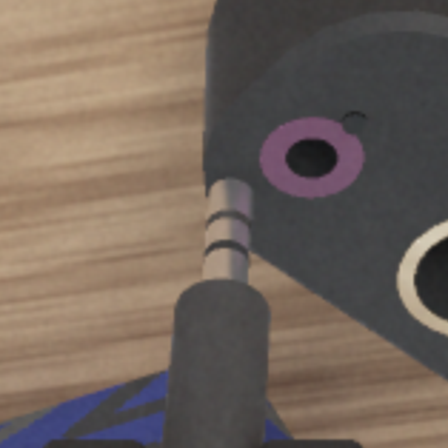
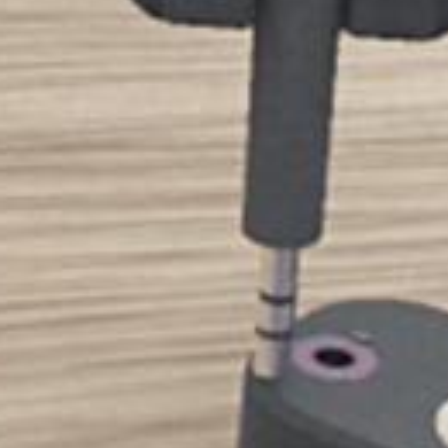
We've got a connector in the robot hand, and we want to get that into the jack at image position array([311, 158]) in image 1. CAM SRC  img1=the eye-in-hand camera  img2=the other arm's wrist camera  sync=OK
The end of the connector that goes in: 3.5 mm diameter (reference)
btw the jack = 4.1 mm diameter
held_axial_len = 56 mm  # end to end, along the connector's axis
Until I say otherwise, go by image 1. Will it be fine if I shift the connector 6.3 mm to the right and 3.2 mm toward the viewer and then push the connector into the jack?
Not yet. Swing the connector's rear end 2 deg to the right, pivoting on its leading end. Then make that move, and push it straight in.
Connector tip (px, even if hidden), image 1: (231, 191)
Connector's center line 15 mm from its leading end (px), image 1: (221, 322)
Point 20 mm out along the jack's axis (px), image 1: (316, 337)
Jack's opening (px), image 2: (334, 358)
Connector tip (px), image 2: (272, 372)
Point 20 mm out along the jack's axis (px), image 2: (361, 154)
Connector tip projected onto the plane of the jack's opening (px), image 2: (272, 374)
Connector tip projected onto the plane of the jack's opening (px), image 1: (231, 189)

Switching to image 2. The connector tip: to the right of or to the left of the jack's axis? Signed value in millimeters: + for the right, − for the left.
-5.5

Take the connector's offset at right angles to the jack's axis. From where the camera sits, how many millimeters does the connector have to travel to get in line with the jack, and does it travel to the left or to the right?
5.5 mm, to the right
